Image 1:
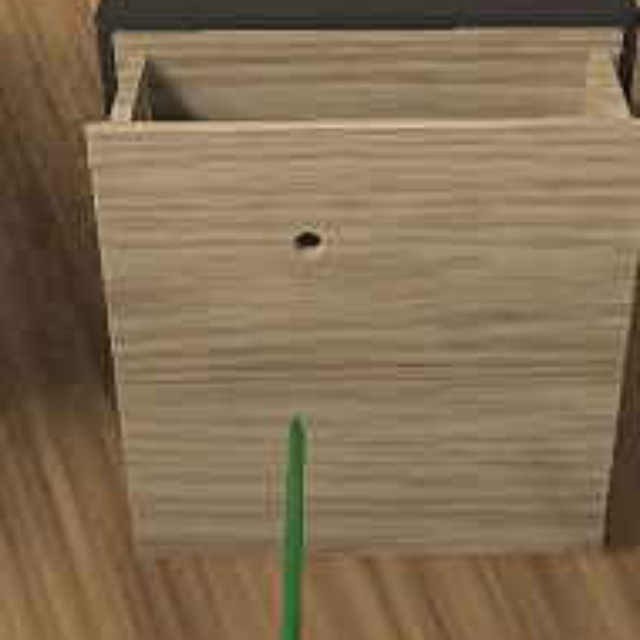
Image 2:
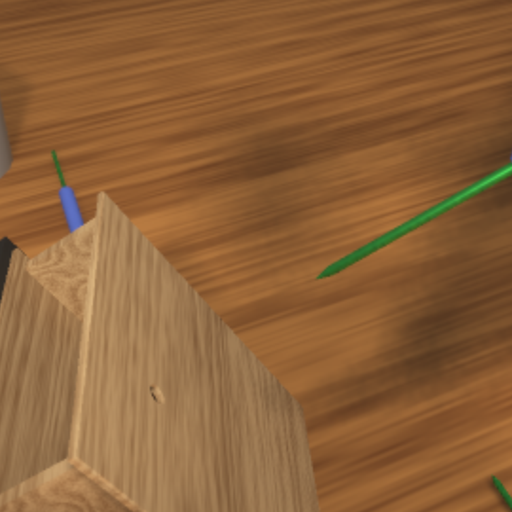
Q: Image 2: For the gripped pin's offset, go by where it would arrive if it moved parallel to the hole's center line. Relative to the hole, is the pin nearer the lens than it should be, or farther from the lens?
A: Nearer

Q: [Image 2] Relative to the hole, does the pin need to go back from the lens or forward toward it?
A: Back from the lens, 4.1 mm.

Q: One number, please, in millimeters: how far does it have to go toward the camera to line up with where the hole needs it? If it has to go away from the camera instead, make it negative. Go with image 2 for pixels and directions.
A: -4.1 mm

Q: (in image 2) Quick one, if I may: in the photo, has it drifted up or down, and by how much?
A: Up, 4.6 mm
